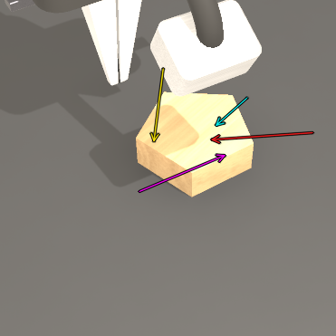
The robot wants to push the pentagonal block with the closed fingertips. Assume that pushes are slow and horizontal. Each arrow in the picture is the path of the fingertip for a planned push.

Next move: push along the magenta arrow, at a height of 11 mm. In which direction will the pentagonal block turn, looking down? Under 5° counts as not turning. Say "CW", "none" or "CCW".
CCW

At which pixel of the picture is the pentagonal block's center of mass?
(195, 139)

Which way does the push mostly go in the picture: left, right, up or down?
right

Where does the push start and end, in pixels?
From (139, 191) to (224, 155)
